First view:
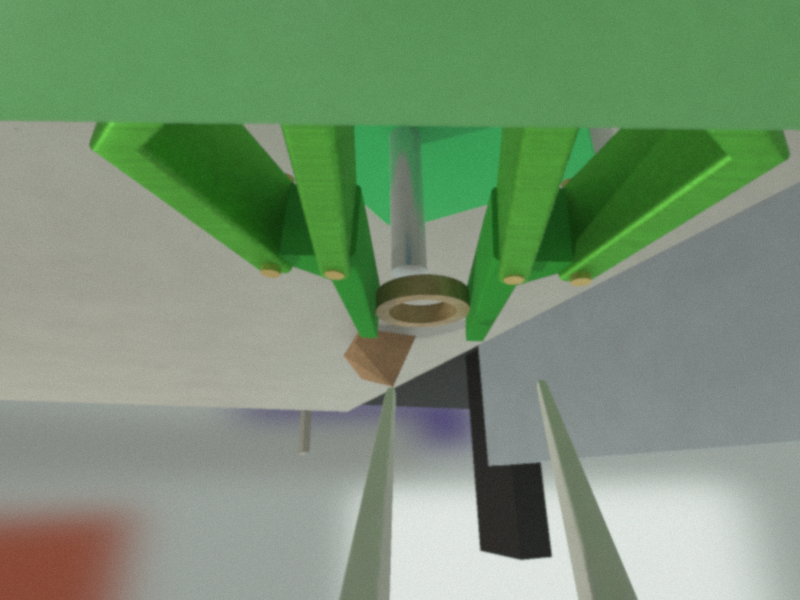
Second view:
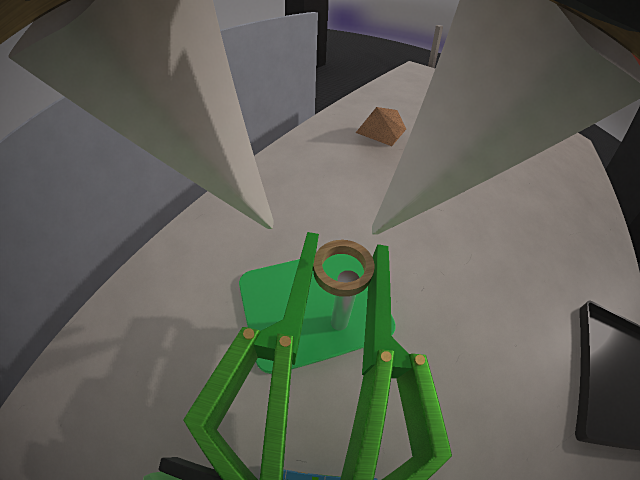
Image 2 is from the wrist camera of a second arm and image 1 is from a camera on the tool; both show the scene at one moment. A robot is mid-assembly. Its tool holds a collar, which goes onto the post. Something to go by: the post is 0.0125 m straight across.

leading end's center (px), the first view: (422, 293)
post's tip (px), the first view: (409, 272)
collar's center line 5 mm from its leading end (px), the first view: (422, 306)
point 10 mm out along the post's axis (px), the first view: (410, 299)
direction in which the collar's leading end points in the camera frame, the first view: [-0.01, -0.93, 0.37]
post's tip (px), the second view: (348, 279)
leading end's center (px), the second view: (342, 271)
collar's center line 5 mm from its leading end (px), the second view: (343, 265)
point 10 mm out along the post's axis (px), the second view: (350, 269)
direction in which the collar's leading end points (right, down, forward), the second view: [-0.04, 0.64, 0.77]
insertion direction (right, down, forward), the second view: [-0.03, 0.64, 0.77]
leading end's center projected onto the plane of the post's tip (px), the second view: (341, 278)
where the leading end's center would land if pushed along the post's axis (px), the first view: (421, 271)

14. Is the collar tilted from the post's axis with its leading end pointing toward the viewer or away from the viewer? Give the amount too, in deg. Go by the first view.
0°
